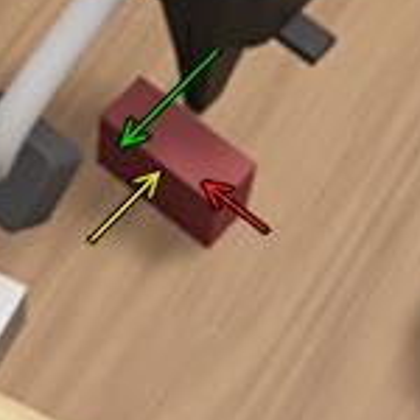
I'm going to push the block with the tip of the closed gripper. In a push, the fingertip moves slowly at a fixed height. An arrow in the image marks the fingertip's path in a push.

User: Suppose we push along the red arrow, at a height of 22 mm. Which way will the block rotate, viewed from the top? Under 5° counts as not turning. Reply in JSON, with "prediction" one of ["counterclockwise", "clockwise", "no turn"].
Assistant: {"prediction": "no turn"}
